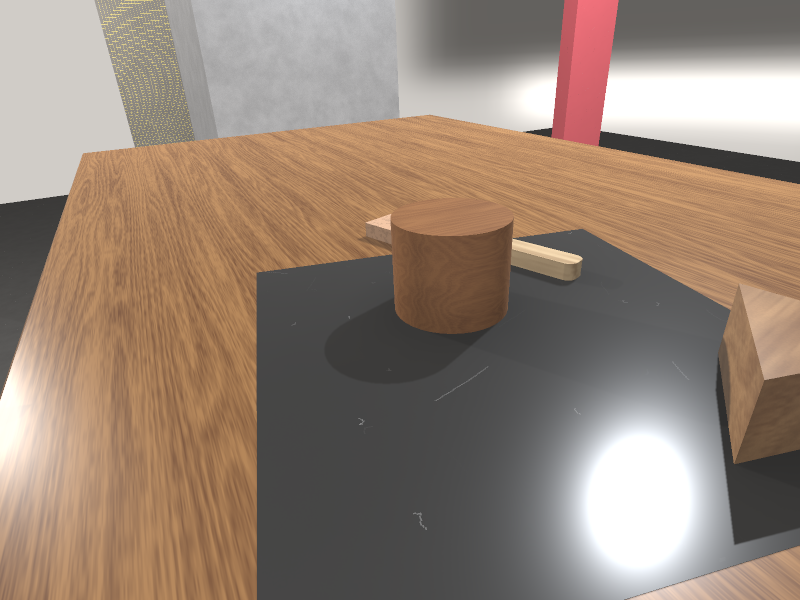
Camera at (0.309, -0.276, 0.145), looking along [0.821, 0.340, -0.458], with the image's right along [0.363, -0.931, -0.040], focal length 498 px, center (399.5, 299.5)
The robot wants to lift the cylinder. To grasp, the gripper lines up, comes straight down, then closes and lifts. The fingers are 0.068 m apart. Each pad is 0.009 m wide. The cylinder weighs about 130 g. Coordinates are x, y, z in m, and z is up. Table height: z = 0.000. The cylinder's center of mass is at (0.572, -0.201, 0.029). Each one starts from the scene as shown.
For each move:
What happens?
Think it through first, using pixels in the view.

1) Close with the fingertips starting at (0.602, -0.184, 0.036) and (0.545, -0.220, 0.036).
Open fingertips: (438, 230) and (470, 272)
Their height above the table: 0.036 m
Way in: a finger hits the cylinder at (476, 234).
Answer: A finger hits the cylinder on the way in.

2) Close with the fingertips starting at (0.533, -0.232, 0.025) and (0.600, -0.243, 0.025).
Open fingertips: (487, 304) and (530, 257)
Their height above the table: 0.025 m
Way in: clear.
The fingers overlap it by 0.033 m from their tips.
They meet a corner or a slope.
That's too steep for friction to hold.
Answer: It slips out as the fingers close.
